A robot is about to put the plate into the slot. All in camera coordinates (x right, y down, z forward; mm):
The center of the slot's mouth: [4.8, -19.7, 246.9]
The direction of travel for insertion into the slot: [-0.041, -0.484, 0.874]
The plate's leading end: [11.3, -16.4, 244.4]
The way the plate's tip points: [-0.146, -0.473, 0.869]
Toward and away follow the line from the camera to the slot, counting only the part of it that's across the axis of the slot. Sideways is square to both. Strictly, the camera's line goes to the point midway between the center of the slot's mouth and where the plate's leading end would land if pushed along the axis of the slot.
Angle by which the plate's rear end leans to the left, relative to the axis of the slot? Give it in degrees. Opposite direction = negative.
-6
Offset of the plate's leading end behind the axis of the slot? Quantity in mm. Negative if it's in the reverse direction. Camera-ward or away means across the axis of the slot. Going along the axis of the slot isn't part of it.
3
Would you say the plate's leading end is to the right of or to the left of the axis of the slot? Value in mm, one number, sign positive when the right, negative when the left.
6
